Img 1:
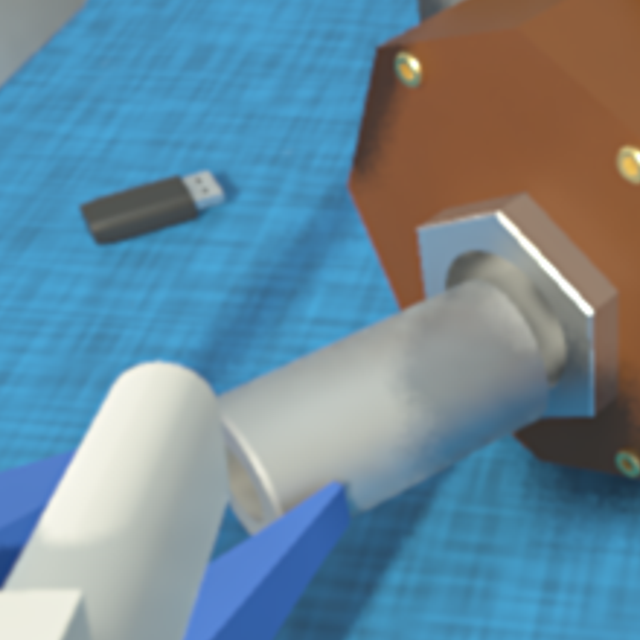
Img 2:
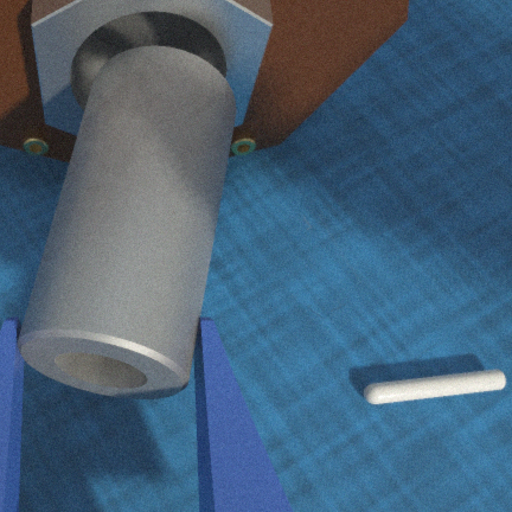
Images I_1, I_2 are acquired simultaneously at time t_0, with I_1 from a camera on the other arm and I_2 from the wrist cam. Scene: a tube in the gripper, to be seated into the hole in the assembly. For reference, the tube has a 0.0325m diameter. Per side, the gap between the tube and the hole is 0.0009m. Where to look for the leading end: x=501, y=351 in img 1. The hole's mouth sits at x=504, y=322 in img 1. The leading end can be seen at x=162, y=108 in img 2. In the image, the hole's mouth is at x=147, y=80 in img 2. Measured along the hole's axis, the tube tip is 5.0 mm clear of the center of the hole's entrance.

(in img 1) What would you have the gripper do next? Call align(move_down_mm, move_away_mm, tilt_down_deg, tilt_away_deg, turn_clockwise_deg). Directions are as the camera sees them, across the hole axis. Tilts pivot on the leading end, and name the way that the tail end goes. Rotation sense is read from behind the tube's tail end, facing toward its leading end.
align(-4.4, -0.1, 10, -8, 0)

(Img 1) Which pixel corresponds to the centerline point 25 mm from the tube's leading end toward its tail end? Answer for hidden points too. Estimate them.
x=403, y=400

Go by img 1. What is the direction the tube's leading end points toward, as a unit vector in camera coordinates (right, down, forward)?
[0.77, -0.46, 0.44]

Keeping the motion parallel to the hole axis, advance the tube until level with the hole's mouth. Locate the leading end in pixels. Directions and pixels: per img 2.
x=161, y=90

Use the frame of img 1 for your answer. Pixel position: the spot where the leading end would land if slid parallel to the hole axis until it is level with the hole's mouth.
x=516, y=339

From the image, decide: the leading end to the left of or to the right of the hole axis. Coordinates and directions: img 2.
Right

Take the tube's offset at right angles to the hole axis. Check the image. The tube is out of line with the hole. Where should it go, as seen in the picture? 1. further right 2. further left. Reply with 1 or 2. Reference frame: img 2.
2
